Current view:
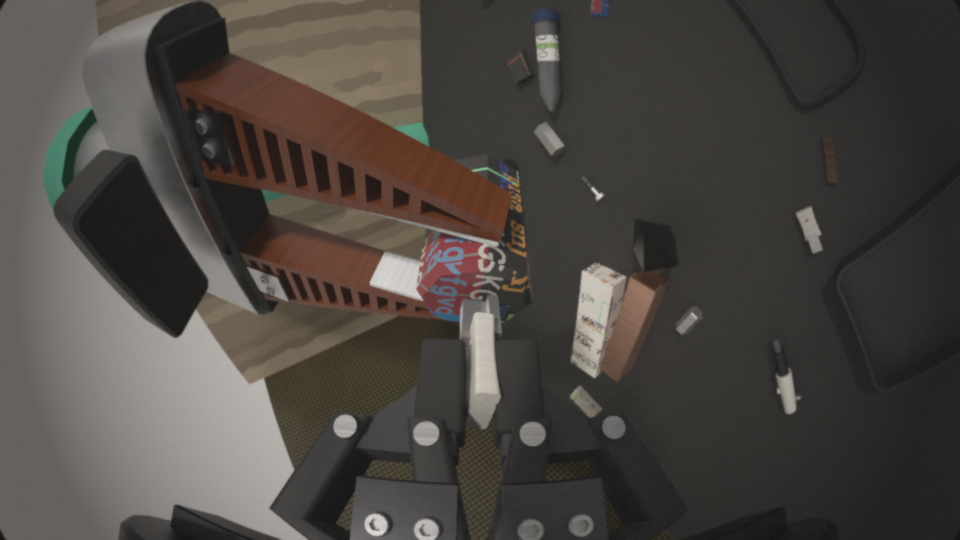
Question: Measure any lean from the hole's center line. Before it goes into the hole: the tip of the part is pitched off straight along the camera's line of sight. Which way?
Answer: Away from the lens
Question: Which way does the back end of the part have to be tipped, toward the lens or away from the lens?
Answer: Away from the lens
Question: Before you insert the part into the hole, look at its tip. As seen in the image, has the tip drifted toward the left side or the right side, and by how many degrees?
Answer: The left side, 2.3 degrees
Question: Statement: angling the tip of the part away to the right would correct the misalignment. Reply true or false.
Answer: true
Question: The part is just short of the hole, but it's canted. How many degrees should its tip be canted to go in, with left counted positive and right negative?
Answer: -2.3°
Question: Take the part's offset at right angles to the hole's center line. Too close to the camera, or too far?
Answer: Too close.
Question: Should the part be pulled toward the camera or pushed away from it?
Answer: pushed
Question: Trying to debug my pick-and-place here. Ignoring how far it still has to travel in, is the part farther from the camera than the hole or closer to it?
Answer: Closer
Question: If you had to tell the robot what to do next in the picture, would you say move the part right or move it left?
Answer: I'd say move it right.
